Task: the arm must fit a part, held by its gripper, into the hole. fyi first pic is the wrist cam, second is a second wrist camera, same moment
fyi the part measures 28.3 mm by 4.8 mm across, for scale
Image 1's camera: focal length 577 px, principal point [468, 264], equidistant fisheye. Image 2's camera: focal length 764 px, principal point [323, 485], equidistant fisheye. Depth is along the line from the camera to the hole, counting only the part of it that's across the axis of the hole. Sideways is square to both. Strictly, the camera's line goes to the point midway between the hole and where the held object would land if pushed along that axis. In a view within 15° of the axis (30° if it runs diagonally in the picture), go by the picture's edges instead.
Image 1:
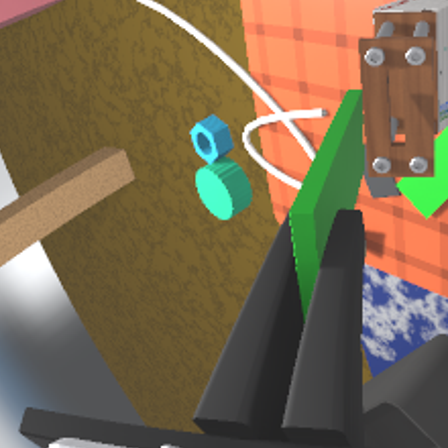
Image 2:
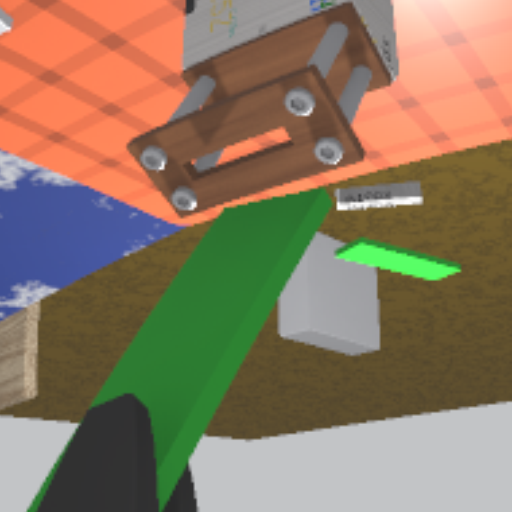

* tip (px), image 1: [356, 129]
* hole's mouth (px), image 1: [396, 109]
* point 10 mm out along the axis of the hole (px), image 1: [393, 120]
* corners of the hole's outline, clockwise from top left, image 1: [386, 69], [402, 69], [405, 146], [390, 146]
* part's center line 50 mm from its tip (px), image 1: [335, 190]
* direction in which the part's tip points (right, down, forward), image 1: [-0.06, -0.53, 0.85]
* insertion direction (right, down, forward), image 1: [-0.01, -0.62, 0.78]
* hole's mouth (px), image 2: [235, 154]
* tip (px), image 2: [276, 205]
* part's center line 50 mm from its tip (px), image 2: [176, 362]
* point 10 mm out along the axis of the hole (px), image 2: [221, 179]
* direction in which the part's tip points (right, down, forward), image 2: [0.35, -0.81, 0.47]
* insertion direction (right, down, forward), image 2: [0.23, -0.84, 0.50]
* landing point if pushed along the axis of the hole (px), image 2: [282, 192]
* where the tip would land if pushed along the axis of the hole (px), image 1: [358, 123]

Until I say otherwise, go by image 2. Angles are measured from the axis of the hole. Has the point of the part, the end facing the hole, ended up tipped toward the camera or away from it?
Toward the camera

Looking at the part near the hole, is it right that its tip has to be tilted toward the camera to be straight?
No

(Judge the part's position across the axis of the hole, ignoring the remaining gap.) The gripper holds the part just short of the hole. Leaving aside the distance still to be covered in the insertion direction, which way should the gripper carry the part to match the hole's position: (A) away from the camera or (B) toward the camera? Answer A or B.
B

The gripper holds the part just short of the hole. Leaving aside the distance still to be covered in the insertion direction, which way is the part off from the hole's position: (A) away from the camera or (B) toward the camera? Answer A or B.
A

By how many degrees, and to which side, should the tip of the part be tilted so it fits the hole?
6° to the left

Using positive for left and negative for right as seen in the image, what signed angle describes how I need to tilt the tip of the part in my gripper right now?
6°

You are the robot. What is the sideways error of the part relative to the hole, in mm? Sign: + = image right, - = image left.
+13.7 mm

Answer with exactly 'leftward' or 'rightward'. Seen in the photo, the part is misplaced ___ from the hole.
rightward

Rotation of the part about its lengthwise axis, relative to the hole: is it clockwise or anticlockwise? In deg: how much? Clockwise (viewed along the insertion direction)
clockwise, 2°

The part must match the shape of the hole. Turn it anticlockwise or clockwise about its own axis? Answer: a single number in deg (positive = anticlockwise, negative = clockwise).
+2
